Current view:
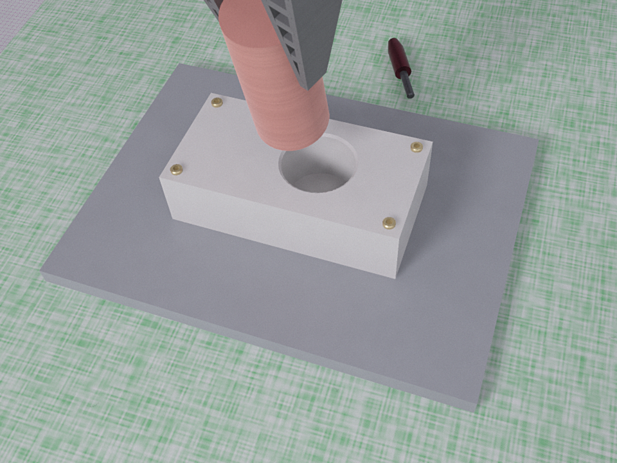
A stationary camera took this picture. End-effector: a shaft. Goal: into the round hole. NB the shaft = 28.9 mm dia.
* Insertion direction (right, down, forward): [0.05, 0.59, 0.81]
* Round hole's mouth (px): (318, 162)
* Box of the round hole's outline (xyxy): [280, 134, 355, 190]
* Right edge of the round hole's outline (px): (355, 159)
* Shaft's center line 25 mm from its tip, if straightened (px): (287, 68)
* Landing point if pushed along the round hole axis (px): (295, 160)
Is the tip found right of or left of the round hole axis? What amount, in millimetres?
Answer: 9 mm left
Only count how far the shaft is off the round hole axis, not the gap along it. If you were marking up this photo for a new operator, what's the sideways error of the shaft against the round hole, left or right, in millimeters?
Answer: Left, 9 mm
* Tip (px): (292, 118)
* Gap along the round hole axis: 24 mm
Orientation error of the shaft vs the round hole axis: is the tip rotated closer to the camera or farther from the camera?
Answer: Farther
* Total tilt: 12 degrees
